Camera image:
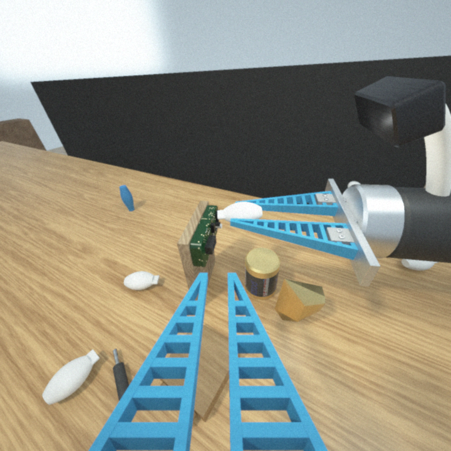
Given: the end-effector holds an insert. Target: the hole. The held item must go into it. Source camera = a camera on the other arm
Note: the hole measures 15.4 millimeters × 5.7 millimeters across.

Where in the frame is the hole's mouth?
x=214, y=244
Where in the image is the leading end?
x=217, y=214
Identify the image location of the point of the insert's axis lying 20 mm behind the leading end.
x=237, y=213
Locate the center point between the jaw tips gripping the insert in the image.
x=233, y=213
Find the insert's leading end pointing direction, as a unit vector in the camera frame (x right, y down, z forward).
[-1.00, 0.07, 0.00]
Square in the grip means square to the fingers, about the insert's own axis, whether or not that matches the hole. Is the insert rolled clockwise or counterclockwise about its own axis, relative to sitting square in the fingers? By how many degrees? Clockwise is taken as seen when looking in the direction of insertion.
Hard to tell from this view: somewhere between 19° clockwise and 16° counterclockwise. I'd look again from closer, or from another side.
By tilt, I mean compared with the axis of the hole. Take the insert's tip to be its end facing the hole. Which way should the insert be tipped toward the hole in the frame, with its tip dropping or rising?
rising
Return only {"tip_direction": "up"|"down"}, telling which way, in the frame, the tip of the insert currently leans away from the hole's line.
{"tip_direction": "down"}
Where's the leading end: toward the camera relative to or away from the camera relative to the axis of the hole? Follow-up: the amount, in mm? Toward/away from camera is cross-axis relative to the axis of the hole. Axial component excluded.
Can't tell exactly from this view: probably between 10.0 mm toward and 9.0 mm away. I'd look again from closer, or from another side.
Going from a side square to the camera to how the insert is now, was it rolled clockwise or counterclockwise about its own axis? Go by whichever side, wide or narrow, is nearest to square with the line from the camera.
counterclockwise
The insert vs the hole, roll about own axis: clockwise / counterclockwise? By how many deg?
Can't tell exactly from this view: somewhere between 22° clockwise and 14° counterclockwise. A closer look or another angle would help.
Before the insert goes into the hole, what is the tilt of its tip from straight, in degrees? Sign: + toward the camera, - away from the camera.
+10°
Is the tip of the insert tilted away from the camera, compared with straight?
No
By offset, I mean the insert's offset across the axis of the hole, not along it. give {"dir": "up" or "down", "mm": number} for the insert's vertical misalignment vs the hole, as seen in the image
{"dir": "up", "mm": 30.6}
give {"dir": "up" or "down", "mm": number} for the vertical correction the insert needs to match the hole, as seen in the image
{"dir": "down", "mm": 30.6}
